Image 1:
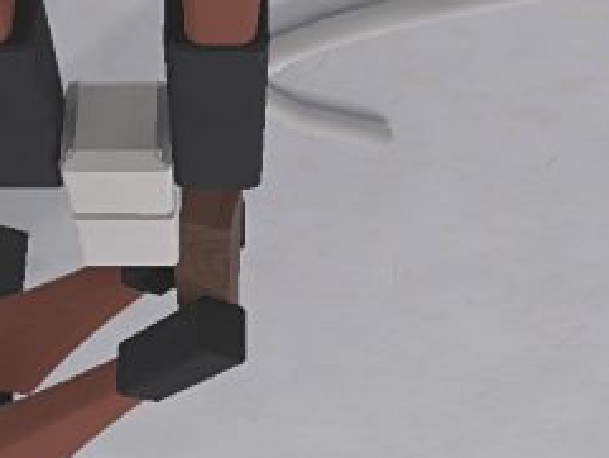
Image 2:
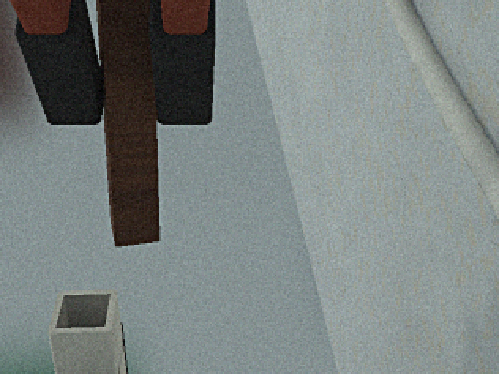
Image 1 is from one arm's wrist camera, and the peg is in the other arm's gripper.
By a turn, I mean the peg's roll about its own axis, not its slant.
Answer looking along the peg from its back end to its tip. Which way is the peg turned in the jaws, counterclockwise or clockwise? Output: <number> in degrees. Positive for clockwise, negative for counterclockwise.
-12

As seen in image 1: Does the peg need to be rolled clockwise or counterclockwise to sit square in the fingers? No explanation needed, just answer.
counterclockwise

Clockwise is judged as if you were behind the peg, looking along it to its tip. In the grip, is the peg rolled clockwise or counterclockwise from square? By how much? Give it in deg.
12° counterclockwise
